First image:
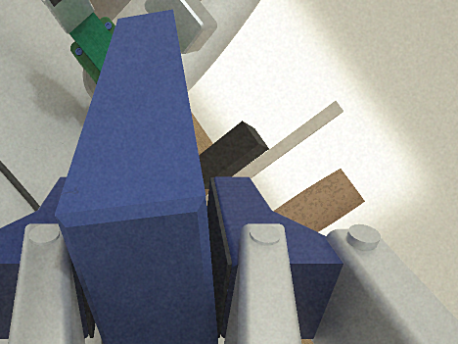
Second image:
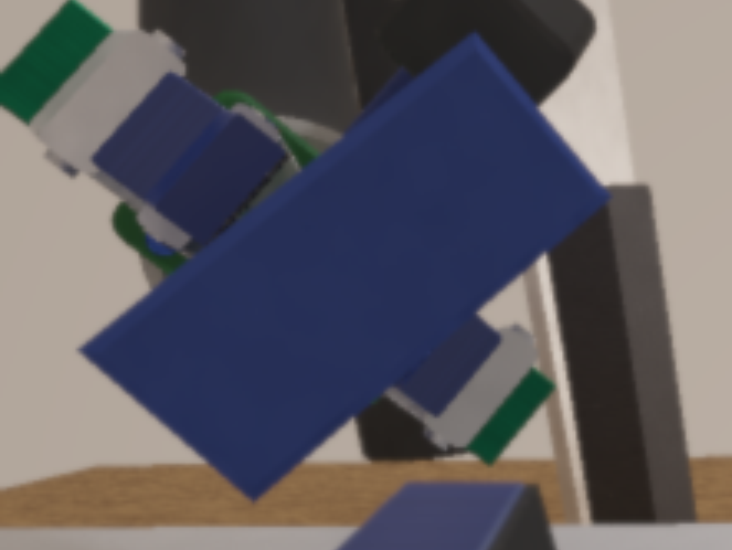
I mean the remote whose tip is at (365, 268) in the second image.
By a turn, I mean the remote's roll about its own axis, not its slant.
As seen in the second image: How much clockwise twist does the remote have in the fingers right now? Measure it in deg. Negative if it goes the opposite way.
9

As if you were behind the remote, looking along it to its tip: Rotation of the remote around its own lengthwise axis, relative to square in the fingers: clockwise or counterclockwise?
Counterclockwise
